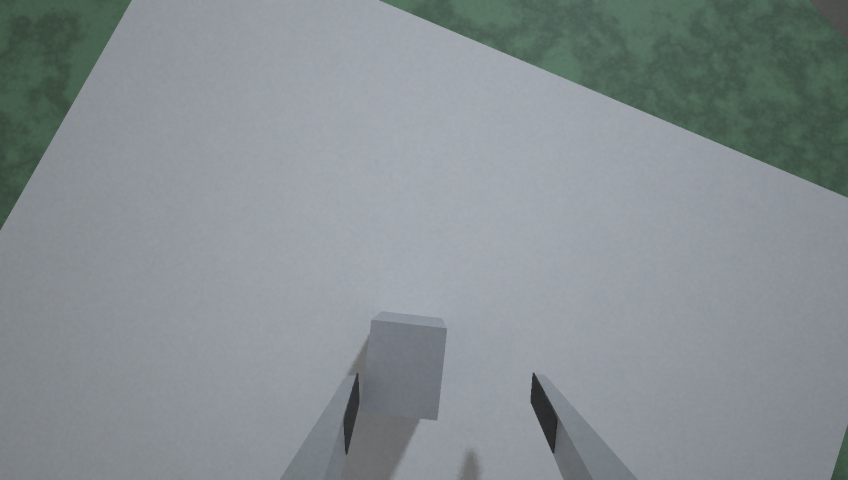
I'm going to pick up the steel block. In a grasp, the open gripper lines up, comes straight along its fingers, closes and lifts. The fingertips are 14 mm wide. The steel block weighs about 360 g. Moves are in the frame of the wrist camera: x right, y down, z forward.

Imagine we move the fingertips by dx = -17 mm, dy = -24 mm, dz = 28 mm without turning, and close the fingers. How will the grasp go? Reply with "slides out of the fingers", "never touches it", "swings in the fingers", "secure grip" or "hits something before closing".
secure grip

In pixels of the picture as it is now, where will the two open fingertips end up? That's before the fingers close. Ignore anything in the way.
(333, 316) and (480, 316)

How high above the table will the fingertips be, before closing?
13 mm
